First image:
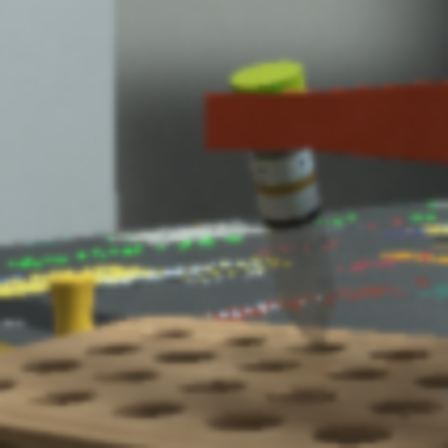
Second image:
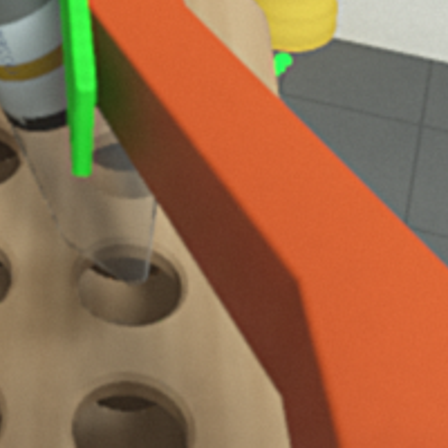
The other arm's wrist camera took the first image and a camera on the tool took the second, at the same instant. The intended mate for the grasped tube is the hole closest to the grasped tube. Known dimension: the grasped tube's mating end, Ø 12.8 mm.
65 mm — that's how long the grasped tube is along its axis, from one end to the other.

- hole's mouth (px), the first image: (316, 347)
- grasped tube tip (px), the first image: (317, 343)
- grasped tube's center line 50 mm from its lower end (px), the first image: (277, 139)
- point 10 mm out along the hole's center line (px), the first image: (315, 303)
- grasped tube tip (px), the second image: (135, 275)
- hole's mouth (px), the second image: (129, 280)
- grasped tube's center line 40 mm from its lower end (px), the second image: (31, 40)
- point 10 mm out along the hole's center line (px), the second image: (133, 222)
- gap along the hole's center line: 0.7 mm
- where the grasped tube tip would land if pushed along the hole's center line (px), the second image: (135, 279)
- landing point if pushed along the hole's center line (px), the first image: (317, 346)

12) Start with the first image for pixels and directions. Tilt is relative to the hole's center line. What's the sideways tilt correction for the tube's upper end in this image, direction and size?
Right, 9°

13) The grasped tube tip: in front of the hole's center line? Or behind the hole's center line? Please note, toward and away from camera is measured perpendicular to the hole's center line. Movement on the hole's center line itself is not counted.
behind

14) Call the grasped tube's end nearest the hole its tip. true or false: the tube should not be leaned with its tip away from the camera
true

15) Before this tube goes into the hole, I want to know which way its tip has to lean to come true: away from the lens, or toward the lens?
Toward the lens

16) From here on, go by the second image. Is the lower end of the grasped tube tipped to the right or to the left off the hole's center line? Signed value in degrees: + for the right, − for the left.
+20
